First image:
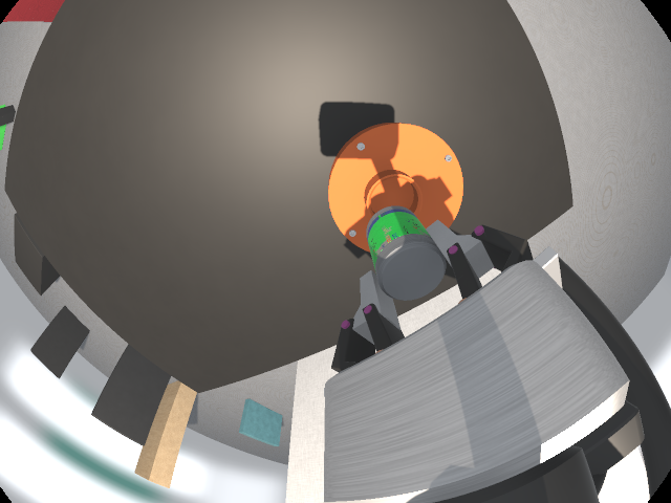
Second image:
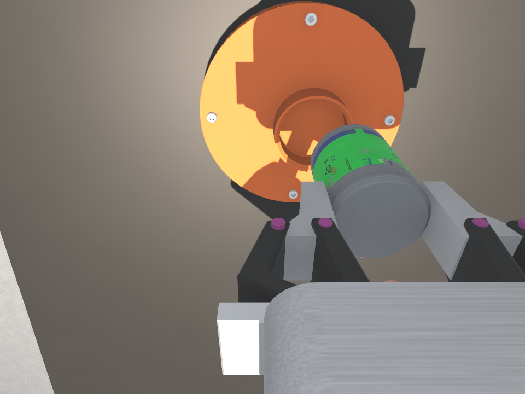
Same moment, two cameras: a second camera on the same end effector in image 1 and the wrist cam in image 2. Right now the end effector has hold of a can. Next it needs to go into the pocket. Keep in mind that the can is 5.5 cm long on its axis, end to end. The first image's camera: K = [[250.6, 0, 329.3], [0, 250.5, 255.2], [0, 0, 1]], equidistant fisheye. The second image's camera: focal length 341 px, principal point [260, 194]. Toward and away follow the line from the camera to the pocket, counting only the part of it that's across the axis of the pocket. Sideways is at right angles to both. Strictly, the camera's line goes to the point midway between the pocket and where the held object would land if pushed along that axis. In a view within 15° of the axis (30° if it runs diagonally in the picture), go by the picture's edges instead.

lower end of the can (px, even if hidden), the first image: [392, 230]
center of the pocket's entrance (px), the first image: [395, 202]
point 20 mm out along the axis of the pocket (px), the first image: [401, 211]
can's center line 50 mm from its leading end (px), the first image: [411, 270]
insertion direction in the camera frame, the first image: [0.00, -0.53, 0.85]
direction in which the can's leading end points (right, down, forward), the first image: [0.00, -0.53, 0.85]
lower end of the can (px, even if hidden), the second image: [348, 159]
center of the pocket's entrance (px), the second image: [314, 136]
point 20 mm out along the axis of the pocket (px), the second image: [319, 150]
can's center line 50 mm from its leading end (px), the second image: [376, 215]
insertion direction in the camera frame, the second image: [0.00, -0.53, 0.85]
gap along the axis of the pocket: 3.31 cm
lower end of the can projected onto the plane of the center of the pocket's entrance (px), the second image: [336, 134]
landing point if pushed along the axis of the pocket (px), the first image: [384, 212]

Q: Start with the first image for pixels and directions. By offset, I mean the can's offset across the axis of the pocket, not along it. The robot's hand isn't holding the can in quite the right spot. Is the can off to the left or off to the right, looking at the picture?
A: It's off to the left.

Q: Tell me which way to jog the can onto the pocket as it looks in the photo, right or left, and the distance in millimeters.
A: Right, 12.8 millimeters

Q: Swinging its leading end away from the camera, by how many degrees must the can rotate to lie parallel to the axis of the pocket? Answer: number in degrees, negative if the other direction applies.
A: 0

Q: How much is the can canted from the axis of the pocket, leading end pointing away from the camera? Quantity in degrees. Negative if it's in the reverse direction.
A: 0

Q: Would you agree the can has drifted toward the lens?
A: No
